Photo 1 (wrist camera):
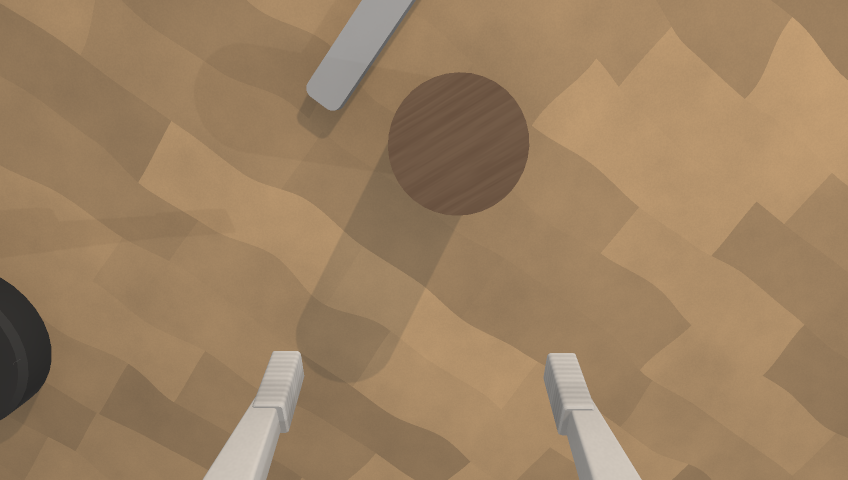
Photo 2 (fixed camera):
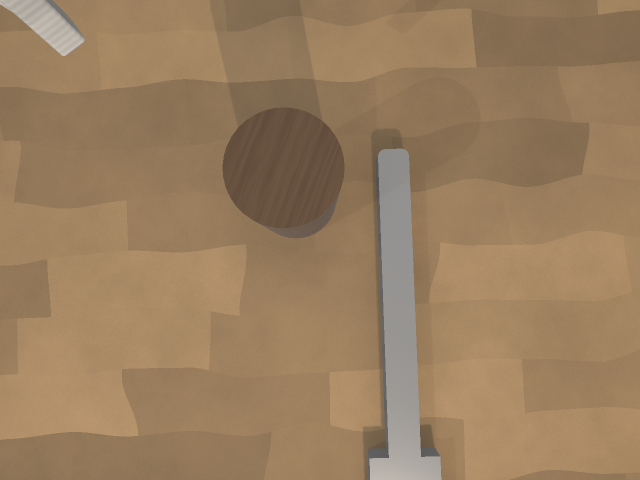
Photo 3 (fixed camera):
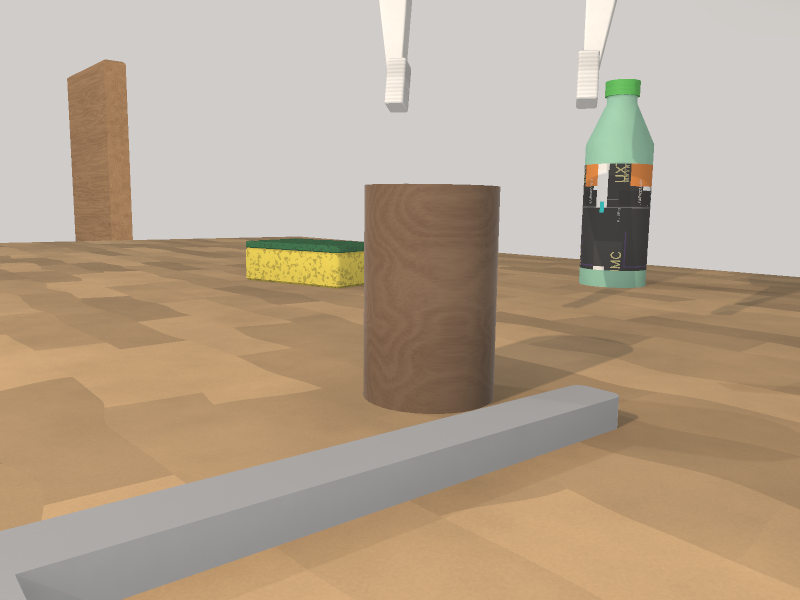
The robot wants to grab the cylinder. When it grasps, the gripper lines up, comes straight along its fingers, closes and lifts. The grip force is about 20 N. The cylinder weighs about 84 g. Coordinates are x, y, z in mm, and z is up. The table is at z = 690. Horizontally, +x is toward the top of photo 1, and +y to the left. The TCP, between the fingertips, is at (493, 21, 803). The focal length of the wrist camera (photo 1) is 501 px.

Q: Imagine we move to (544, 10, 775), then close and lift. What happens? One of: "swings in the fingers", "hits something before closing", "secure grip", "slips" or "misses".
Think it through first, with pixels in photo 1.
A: Open fingertips: (347, 184) and (569, 185)
Their height above the table: 85 mm
Way in: clear.
Between the pads: nothing. They close 8 mm short of it.
Answer: misses

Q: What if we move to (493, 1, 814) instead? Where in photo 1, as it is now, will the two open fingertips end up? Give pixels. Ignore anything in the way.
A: (364, 384) and (625, 386)

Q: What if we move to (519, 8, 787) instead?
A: (350, 267) and (579, 269)
